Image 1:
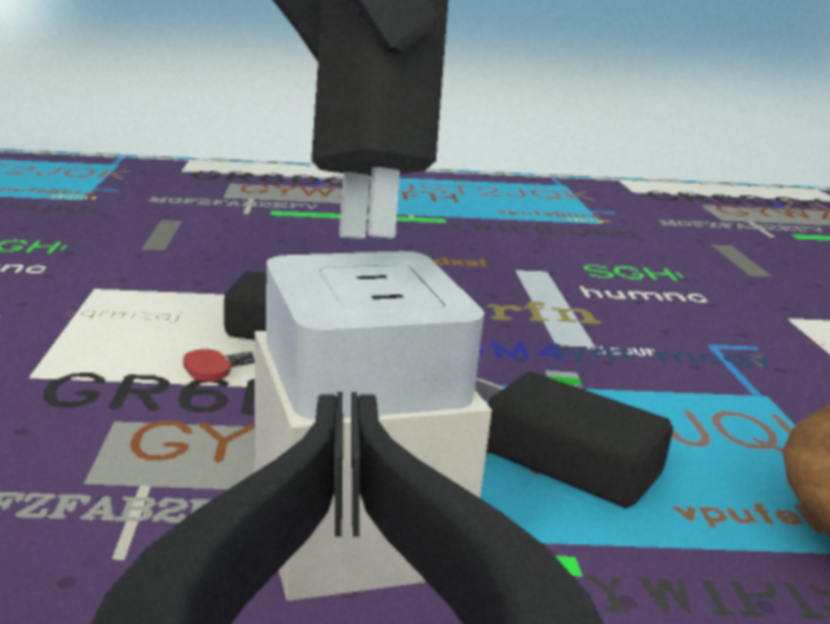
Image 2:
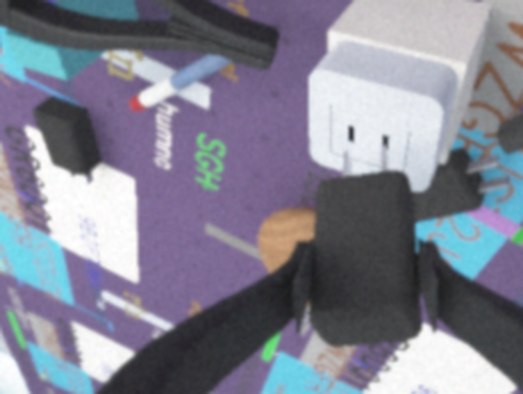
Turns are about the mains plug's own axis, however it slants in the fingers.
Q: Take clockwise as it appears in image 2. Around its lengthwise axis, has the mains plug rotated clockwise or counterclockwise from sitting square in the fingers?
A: counterclockwise
